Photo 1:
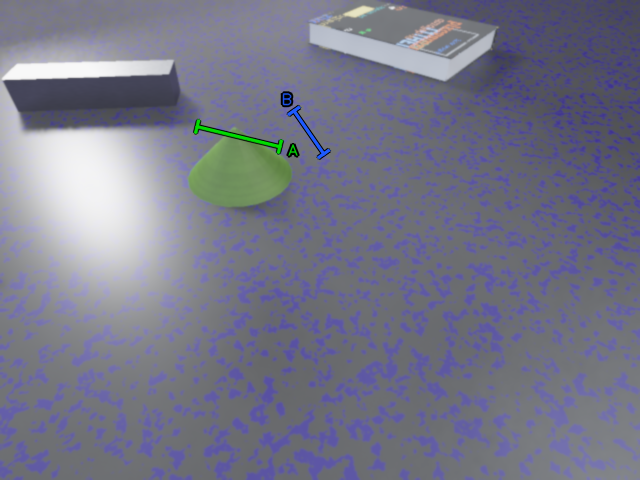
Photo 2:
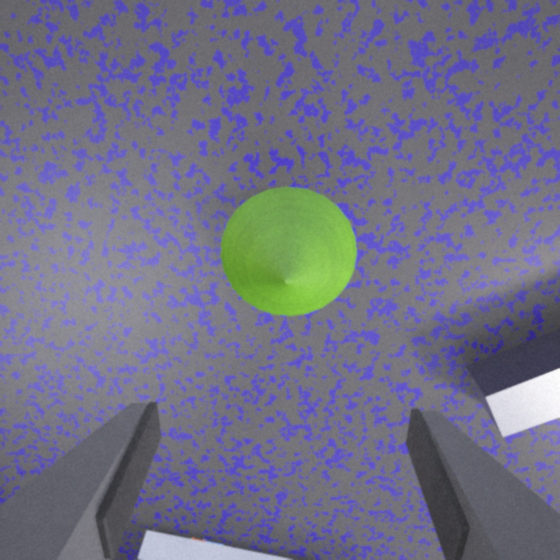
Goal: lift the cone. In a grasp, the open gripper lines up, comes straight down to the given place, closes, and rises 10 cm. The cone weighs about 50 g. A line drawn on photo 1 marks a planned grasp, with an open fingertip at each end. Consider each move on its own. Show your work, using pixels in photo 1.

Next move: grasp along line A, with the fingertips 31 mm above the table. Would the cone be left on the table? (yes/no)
Open fingertips: (197, 126) and (279, 146)
Way in: clear.
The fingers overlap it by 6 mm from their tips.
They meet a corner or a slope.
That's too steep for friction to hold.
Answer: yes

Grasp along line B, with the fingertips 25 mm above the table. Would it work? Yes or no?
Open fingertips: (294, 110) and (323, 153)
Way in: clear.
Between the pads: nothing. They close 34 mm to the side of it.
Answer: No
